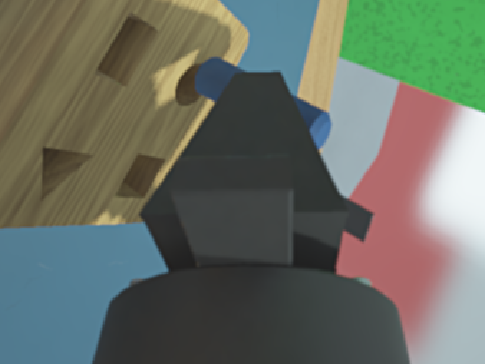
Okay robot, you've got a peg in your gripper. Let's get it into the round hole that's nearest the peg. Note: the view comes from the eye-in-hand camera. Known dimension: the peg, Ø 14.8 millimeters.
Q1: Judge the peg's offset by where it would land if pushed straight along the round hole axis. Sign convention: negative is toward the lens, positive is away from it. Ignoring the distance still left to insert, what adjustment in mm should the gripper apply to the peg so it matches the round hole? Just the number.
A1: -1

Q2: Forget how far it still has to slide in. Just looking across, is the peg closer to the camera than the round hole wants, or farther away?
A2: farther away

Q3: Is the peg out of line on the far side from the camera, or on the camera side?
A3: On the far side from the camera, 1 mm.

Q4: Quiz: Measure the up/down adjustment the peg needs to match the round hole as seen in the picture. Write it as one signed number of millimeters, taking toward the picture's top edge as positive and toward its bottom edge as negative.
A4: -6 mm

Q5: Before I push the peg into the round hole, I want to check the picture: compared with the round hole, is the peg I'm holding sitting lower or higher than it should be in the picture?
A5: higher

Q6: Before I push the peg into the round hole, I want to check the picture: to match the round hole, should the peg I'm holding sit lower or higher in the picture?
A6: lower

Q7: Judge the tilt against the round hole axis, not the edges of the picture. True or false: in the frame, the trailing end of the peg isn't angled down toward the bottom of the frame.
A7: False

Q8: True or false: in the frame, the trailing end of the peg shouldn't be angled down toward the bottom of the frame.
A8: True

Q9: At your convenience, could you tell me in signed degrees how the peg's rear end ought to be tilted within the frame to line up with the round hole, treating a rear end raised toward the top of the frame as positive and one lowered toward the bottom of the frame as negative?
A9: +2°
